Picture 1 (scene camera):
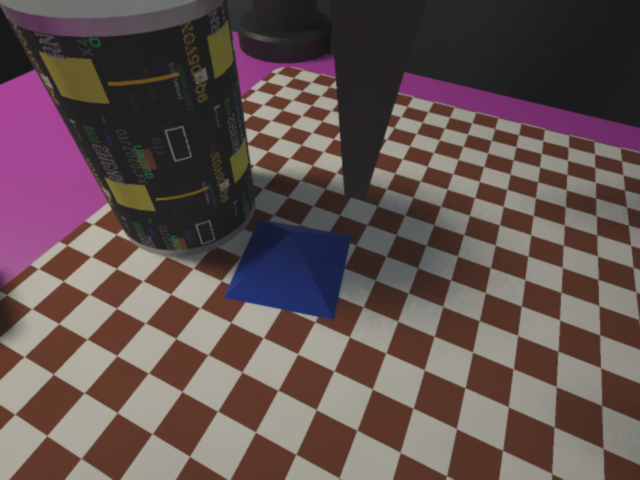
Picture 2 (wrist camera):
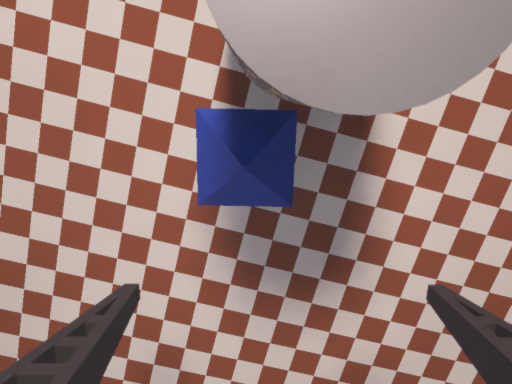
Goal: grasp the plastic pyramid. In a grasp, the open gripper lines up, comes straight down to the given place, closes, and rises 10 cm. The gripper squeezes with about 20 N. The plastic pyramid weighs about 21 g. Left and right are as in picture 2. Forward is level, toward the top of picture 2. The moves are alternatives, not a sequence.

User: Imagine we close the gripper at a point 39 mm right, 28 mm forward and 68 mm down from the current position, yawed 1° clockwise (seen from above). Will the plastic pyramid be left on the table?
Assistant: Yes.

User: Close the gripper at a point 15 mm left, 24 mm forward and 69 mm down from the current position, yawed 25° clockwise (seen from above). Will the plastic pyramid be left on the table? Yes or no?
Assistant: Yes

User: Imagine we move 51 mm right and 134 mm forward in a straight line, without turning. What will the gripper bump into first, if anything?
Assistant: The can
